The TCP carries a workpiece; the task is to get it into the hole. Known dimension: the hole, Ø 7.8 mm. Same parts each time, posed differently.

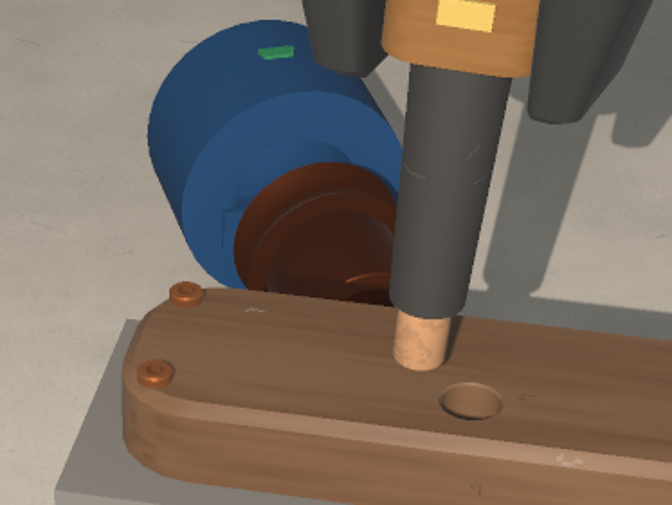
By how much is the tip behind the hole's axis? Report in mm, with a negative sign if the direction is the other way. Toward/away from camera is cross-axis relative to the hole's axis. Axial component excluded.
3
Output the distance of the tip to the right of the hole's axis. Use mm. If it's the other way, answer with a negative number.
-7
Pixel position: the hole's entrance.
(471, 401)
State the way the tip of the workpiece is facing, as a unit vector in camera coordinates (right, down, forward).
[-0.04, 0.73, 0.69]

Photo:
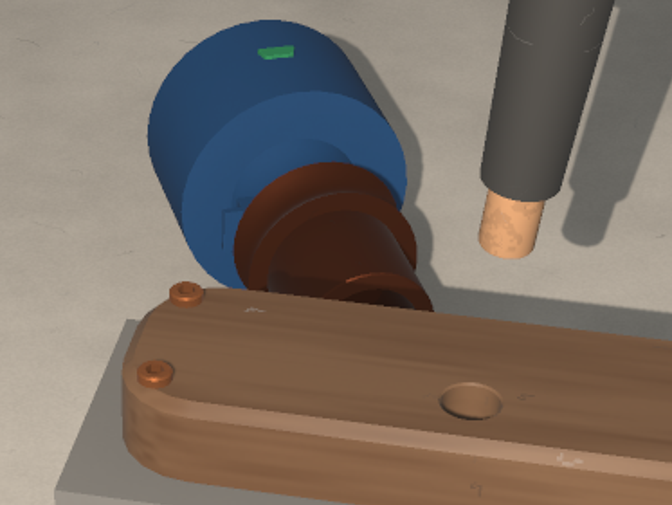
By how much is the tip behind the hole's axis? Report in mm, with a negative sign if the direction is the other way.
-3
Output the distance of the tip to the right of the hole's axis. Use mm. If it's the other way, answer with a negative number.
2
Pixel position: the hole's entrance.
(471, 401)
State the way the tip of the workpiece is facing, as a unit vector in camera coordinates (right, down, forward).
[-0.09, 0.71, 0.69]

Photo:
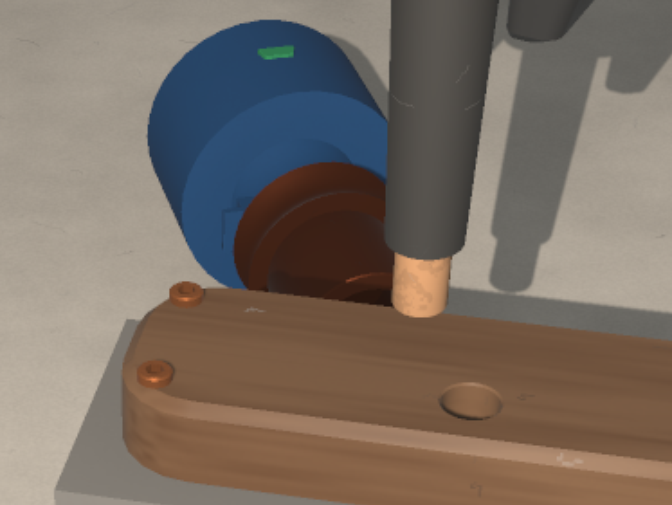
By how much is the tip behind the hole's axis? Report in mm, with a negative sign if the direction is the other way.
-4
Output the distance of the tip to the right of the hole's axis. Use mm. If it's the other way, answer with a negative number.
-8
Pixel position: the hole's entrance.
(471, 401)
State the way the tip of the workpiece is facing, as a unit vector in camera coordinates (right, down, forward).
[0.00, 0.75, 0.66]

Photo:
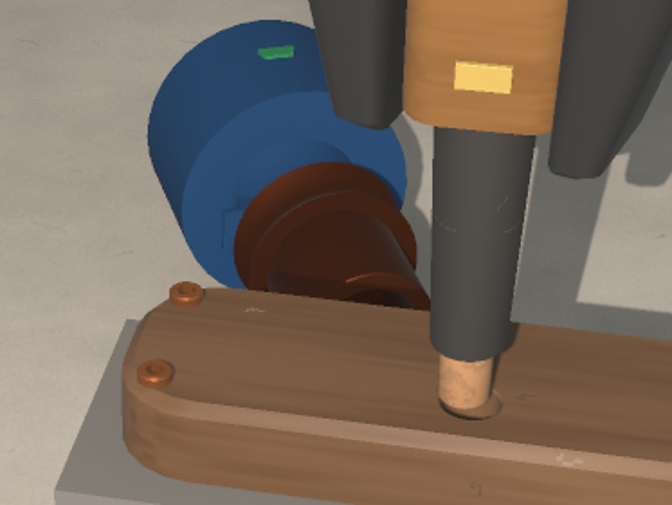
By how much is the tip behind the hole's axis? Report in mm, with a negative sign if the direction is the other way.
1
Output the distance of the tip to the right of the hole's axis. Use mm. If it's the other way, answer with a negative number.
-1
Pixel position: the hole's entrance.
(471, 401)
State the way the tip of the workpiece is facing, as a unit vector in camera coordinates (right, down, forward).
[0.04, 0.68, 0.73]

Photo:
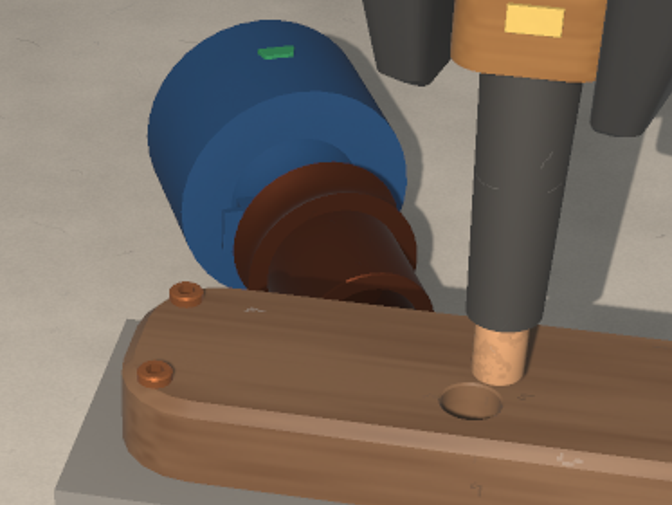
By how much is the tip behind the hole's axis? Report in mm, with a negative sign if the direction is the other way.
2
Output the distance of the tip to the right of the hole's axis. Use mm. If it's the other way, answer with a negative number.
3
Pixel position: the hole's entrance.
(471, 401)
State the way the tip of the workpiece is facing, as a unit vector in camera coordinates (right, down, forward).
[0.00, 0.75, 0.66]

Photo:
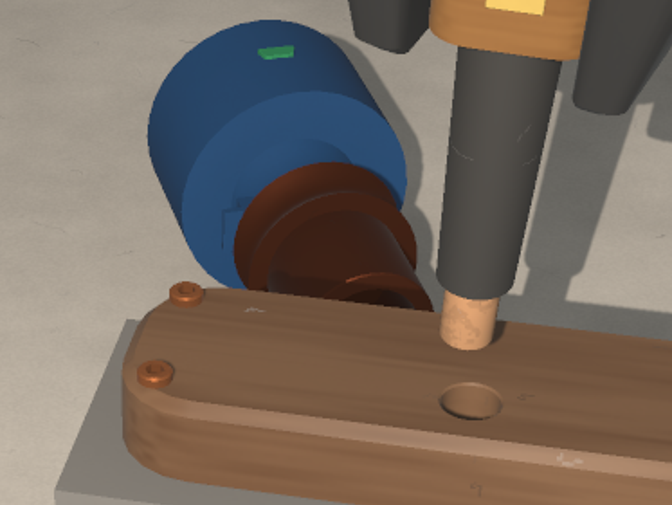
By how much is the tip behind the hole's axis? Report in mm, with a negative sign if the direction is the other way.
0
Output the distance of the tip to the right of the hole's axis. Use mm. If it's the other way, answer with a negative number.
-1
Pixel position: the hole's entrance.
(471, 401)
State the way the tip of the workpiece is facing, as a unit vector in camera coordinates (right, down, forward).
[-0.03, 0.69, 0.72]

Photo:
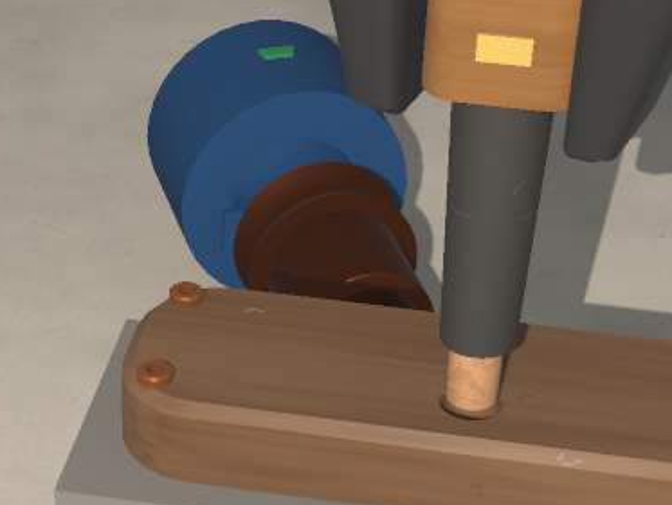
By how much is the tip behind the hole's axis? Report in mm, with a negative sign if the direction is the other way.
0
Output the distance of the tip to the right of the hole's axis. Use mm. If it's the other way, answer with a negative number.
0
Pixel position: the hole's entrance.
(471, 401)
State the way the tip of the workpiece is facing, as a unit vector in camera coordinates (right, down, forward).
[0.00, 0.75, 0.66]

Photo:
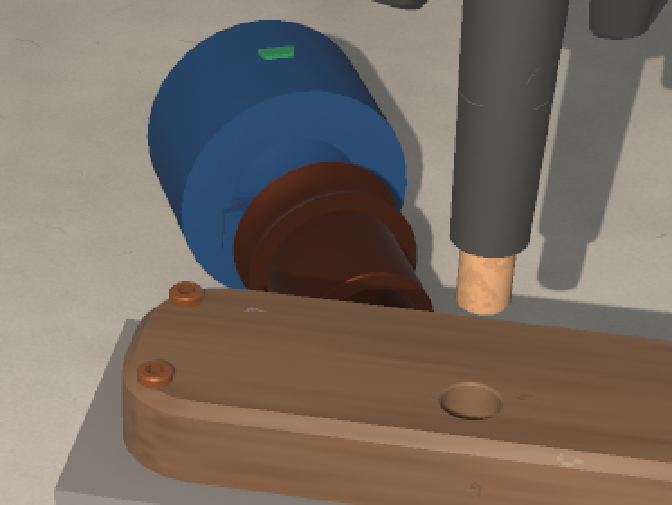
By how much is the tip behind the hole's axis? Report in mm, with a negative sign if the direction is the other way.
0
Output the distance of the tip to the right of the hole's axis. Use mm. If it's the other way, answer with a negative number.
0
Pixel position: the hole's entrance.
(471, 401)
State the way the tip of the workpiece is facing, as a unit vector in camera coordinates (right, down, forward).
[0.00, 0.75, 0.66]
